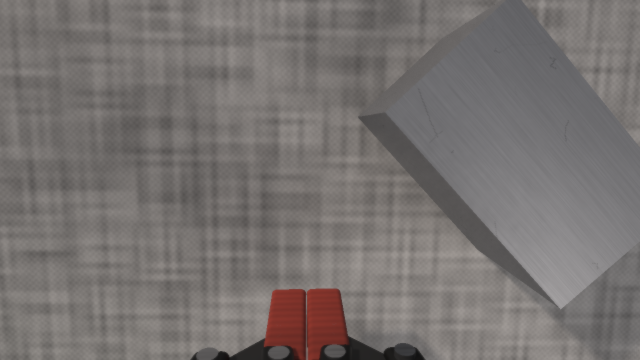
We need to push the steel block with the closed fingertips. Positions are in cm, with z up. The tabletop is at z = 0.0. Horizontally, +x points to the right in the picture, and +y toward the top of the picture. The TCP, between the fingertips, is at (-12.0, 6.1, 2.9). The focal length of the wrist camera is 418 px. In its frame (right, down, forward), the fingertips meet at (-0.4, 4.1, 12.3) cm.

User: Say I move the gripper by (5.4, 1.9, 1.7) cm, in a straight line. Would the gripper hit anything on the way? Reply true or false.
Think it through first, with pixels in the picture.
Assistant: Path of the gripper's tip: (306, 320) to (521, 276)
Height above the table: 2.9 cm to 4.5 cm
After 4.3 cm, a finger hits the steel block at (524, 267).
Answer: true
